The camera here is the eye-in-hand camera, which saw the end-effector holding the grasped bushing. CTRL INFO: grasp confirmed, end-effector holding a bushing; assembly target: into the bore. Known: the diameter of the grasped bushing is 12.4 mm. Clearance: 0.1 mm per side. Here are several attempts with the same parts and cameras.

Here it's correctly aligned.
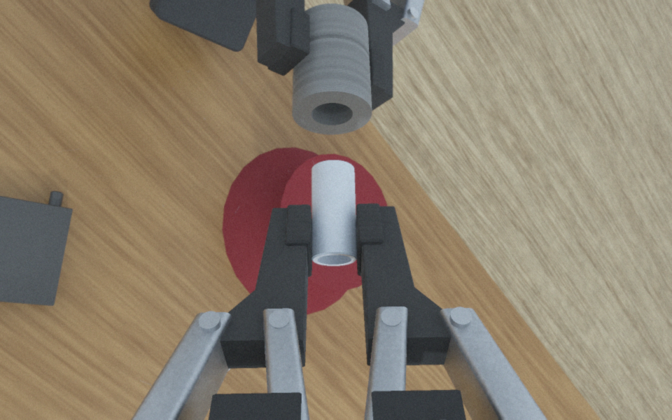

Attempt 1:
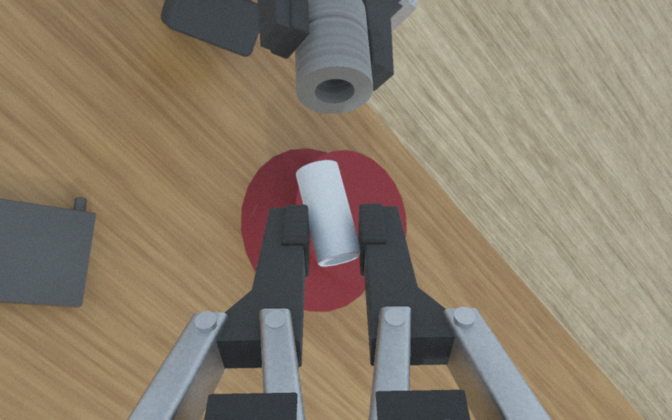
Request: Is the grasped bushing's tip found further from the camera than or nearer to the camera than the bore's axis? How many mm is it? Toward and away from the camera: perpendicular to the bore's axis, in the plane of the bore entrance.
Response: nearer, 2.7 mm
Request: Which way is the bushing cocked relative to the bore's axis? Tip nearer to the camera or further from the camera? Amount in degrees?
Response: nearer, 8 degrees
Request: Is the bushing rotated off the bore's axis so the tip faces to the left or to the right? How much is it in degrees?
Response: left, 11 degrees
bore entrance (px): (334, 91)

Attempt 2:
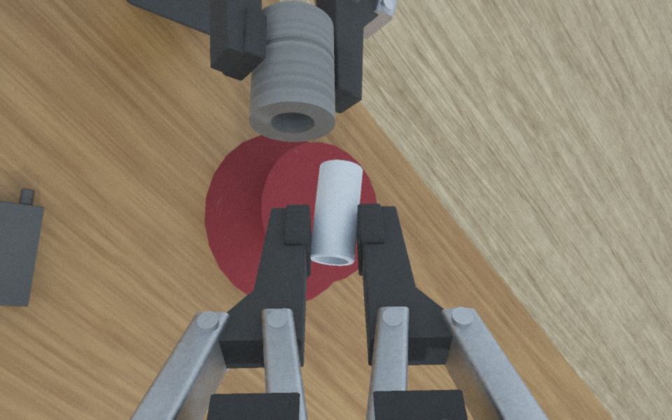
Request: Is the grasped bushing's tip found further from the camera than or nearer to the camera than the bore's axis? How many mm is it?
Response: further, 6.1 mm
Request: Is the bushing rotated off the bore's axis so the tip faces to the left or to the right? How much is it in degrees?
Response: right, 7 degrees
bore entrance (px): (292, 123)

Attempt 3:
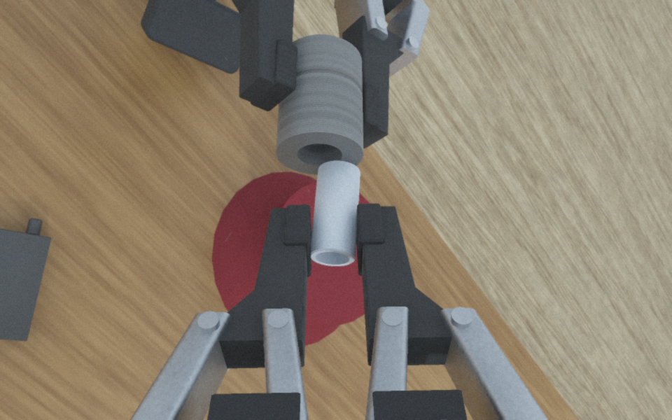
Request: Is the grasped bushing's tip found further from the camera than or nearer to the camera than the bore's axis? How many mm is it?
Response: further, 8.7 mm
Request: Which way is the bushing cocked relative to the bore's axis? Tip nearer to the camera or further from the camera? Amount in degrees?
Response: further, 4 degrees
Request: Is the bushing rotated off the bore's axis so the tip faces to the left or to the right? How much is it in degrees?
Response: right, 4 degrees
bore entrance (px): (319, 155)

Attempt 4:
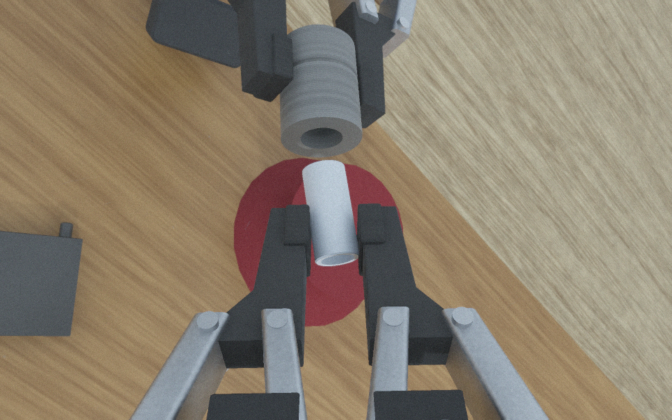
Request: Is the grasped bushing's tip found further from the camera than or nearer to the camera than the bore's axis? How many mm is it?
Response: 0.0 mm
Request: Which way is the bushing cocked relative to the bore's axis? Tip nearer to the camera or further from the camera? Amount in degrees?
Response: nearer, 1 degree
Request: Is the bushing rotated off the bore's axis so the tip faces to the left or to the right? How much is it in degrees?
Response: left, 5 degrees
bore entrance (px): (321, 138)
